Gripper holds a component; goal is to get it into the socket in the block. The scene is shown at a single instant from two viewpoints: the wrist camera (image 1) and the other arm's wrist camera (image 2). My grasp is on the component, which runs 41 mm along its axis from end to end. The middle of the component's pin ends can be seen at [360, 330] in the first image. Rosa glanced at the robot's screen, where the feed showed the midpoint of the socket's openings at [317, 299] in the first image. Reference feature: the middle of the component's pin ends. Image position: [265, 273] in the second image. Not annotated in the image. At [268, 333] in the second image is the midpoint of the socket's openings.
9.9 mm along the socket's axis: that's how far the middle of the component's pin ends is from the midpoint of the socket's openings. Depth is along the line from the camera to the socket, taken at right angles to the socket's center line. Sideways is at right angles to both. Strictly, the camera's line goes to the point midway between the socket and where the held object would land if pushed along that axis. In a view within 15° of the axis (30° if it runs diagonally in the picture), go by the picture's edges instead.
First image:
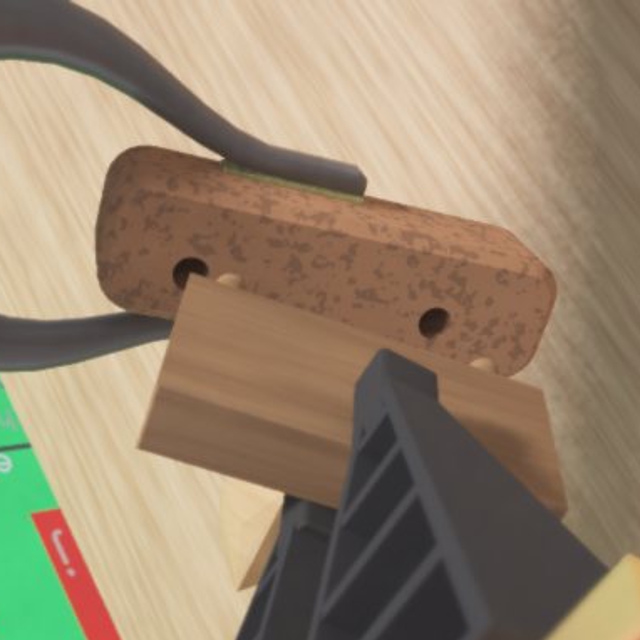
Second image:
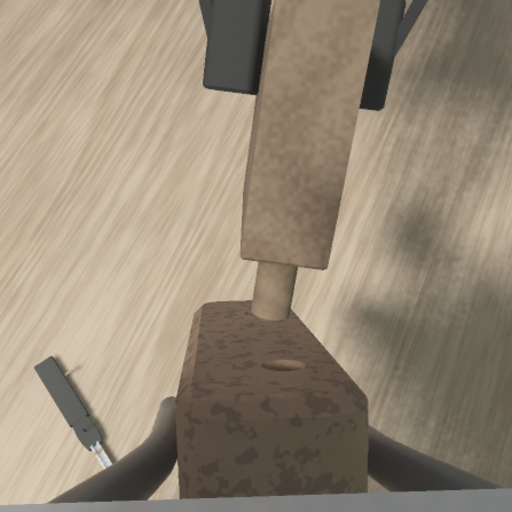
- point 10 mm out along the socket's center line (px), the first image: [329, 323]
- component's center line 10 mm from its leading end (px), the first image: [359, 361]
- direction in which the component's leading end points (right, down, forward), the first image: [0.02, -0.56, 0.83]
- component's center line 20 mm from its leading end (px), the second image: [282, 161]
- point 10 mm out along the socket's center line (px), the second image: [267, 276]
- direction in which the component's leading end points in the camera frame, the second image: [-0.12, 0.93, 0.34]
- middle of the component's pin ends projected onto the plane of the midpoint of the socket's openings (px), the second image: [266, 327]
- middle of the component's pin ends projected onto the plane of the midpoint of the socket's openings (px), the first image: [347, 306]

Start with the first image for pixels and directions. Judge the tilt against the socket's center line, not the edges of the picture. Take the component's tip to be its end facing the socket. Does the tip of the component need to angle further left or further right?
Further left

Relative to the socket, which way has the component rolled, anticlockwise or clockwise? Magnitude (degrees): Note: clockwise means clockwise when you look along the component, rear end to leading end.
clockwise, 3°

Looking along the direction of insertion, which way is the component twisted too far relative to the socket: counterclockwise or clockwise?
clockwise

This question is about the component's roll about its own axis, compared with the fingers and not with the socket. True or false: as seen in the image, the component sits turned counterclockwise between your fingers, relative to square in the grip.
True

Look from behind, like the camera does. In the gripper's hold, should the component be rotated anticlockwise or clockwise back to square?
It should be rotated clockwise by 10 degrees.

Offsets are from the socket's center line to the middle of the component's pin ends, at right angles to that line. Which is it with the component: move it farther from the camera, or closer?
Move it closer to the camera, 3.7 mm.
